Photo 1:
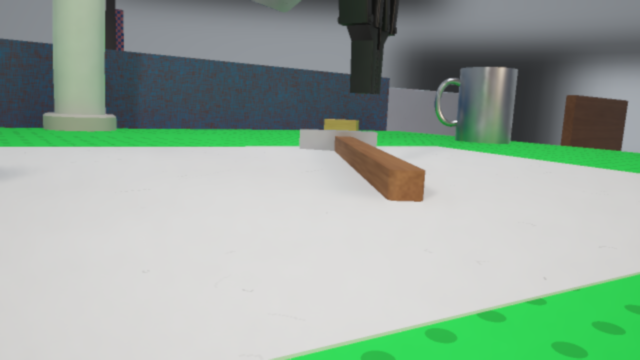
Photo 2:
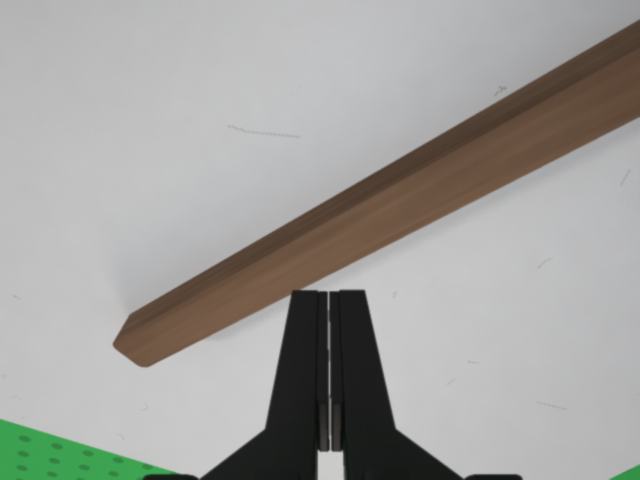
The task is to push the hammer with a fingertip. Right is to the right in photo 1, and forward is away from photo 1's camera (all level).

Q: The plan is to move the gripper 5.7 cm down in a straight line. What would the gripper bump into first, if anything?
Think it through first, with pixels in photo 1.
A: Path of the gripper's tip: (365, 93) to (360, 176)
Height above the table: 5.3 cm to -0.3 cm
After 3.9 cm, a finger hits the hammer at (357, 150).
Answer: The hammer
